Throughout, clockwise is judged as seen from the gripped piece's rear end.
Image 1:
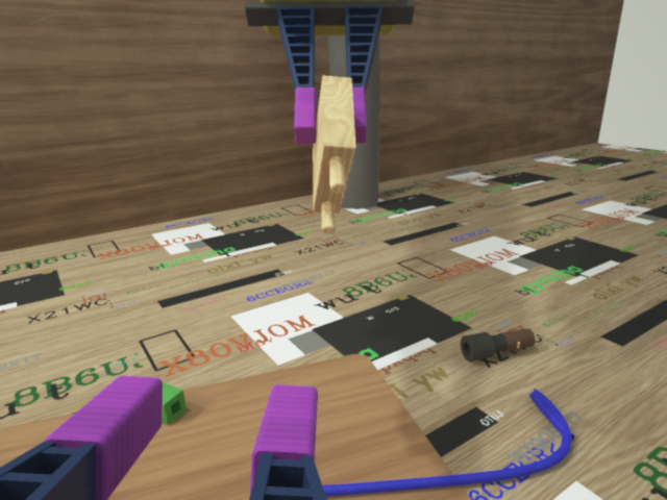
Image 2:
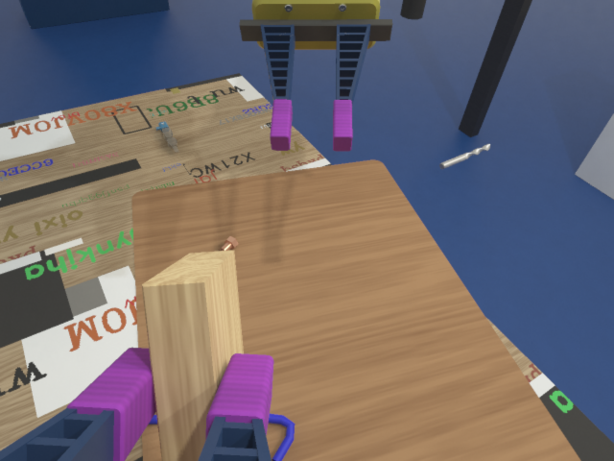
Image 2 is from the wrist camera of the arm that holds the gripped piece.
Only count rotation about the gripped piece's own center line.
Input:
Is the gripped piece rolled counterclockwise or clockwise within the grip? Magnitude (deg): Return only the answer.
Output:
Counterclockwise, 8°
